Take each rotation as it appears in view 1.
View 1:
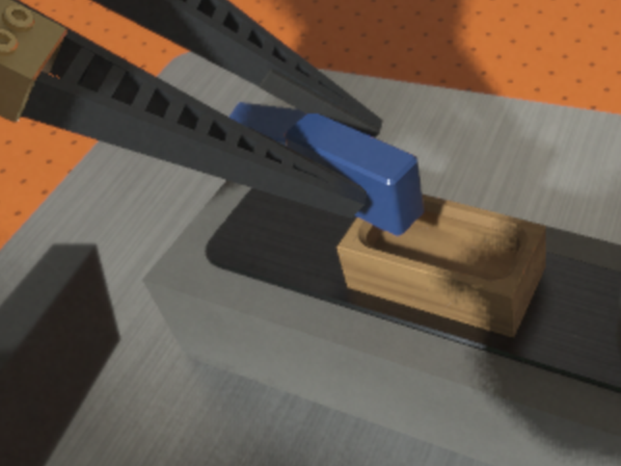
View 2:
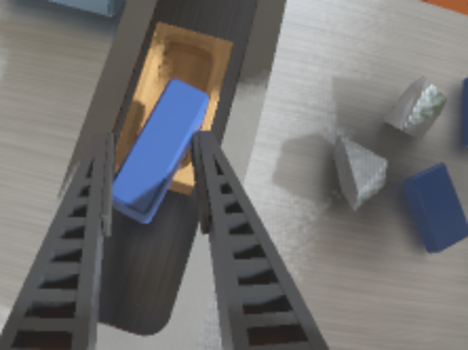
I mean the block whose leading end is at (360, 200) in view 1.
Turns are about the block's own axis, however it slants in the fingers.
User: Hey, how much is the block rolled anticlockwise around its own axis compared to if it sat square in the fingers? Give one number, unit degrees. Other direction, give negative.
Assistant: -29
